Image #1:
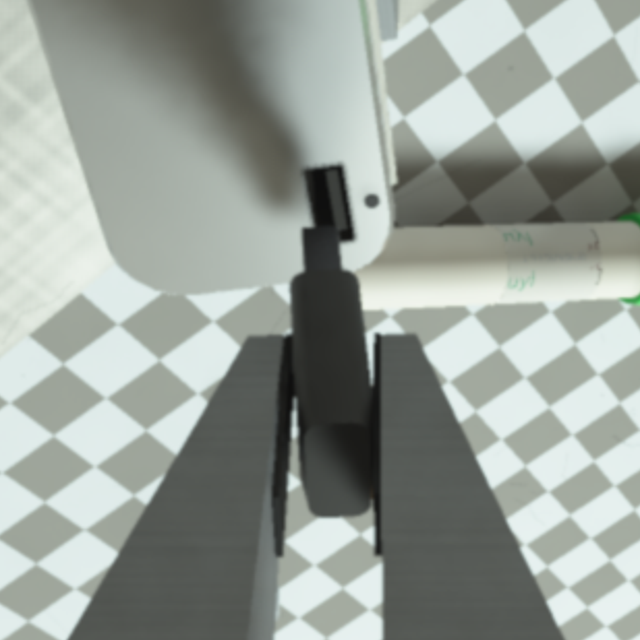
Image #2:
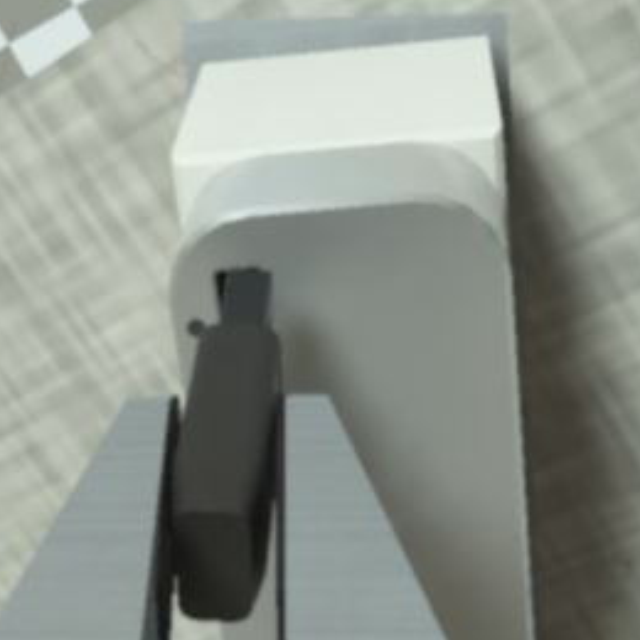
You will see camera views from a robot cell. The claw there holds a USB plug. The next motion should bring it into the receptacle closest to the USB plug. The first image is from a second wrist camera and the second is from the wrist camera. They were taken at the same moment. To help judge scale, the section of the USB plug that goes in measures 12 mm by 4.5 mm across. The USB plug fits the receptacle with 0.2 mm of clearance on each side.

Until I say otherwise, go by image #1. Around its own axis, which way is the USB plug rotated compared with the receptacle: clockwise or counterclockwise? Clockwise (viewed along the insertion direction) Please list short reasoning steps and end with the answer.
Across its tip, its midline runs from [303, 268] to [339, 266]
Matched to the receptacle, that would run from [303, 270] to [339, 264]
So it's rolled about 6° clockwise
Final answer: clockwise
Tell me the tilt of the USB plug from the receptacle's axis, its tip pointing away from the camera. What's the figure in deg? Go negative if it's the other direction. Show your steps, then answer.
If it were straight, the USB plug would be seen about 42° from end-on
It's seen about 32° from end-on
Its rear end leans 42 - 32 = 10° toward the camera, so its tip points away from the camera
Final answer: +10
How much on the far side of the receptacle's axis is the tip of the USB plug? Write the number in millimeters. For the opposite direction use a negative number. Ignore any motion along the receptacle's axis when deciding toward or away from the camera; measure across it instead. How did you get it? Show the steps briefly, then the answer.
Image #1: tip at [321, 267], receptacle at [329, 205]
Image #2: tip at [252, 318], receptacle at [244, 322]
Let g be the gap along the axis, d the offset away from image #1's camera, and s the offset to the right in image #1
s ≈ -1.5 mm
In image #1 it looks 7.5 mm out along the axis: 0.63 g + 0.77 d = 7.5
In image #2 it looks -0.6 mm out along the axis: 0.41 g - 0.89 d + 0.18 s = -0.6
Solving: g = 7.3 mm, d = 3.7 mm
Final answer: +3.7
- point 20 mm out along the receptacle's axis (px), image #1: [336, 315]
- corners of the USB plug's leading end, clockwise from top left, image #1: [300, 226], [338, 224], [341, 307], [305, 309]
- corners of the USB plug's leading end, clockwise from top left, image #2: [228, 268], [272, 269], [274, 367], [232, 366]
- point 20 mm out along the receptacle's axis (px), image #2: [228, 404]
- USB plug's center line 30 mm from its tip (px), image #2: [223, 500]
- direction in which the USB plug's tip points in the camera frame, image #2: [0.07, -0.60, 0.79]
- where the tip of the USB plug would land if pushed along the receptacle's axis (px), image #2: [257, 291]
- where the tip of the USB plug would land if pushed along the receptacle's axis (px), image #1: [319, 228]
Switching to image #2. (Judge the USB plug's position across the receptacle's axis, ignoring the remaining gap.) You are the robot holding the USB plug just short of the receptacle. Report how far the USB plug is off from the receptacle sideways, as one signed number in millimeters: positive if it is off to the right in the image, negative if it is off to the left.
+0.7 mm
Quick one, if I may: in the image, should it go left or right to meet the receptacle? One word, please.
left
